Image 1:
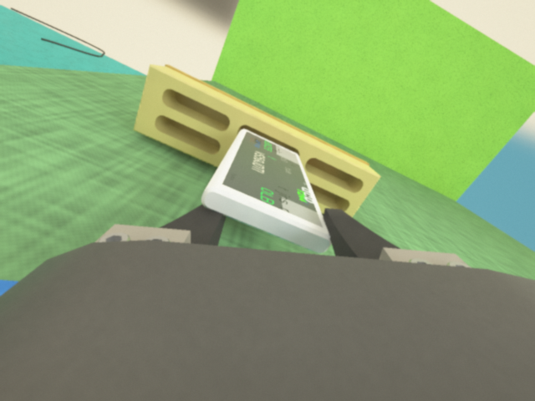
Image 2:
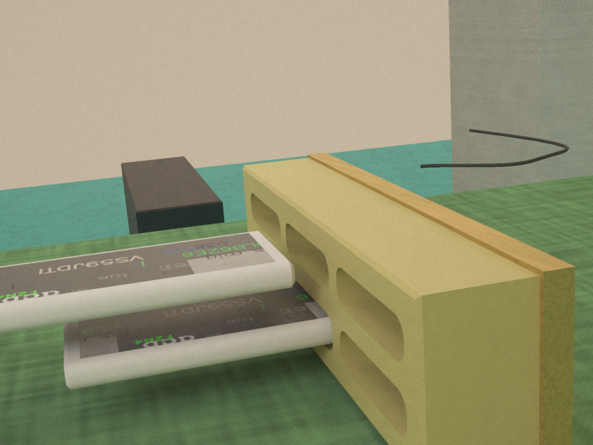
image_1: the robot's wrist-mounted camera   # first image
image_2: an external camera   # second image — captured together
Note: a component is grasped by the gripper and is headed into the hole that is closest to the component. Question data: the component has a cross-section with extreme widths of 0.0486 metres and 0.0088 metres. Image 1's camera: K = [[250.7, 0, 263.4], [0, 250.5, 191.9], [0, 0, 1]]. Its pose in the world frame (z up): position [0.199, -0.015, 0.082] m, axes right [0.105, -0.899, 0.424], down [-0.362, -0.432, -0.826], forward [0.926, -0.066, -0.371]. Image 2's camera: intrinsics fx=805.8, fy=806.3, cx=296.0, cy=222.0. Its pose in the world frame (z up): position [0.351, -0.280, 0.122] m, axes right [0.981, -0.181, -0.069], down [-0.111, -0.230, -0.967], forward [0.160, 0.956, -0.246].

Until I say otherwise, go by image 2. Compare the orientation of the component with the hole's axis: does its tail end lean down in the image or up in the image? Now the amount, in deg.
0°

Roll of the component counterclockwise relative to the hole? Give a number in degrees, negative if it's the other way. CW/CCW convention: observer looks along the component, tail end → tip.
0

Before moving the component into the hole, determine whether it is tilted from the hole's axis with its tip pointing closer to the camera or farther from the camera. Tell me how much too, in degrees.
0°

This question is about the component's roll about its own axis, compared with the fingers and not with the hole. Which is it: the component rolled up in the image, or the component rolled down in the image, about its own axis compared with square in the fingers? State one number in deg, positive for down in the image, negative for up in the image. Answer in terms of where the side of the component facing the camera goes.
+20

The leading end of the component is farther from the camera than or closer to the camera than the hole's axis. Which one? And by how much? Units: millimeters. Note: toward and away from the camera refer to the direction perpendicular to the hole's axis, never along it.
closer, 0.2 mm

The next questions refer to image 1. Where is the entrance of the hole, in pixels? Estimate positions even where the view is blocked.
[268, 144]

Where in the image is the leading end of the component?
[268, 146]

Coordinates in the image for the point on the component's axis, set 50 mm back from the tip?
[268, 167]

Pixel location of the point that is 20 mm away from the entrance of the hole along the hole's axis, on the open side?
[268, 150]

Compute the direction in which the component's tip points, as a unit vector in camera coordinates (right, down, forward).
[0.02, -0.40, 0.92]

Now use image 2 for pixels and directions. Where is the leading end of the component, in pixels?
[276, 256]

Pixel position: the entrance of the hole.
[305, 254]

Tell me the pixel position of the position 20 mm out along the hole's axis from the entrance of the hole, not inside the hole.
[249, 263]

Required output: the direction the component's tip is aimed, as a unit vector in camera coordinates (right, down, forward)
[0.96, -0.13, 0.25]

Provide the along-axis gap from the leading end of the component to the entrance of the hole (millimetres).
10.2 mm

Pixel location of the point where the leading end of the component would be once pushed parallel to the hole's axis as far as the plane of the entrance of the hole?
[305, 252]

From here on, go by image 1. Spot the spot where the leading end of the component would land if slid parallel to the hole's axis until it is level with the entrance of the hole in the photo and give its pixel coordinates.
[269, 143]

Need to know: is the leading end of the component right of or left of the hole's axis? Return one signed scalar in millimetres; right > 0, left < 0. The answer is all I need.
+0.3
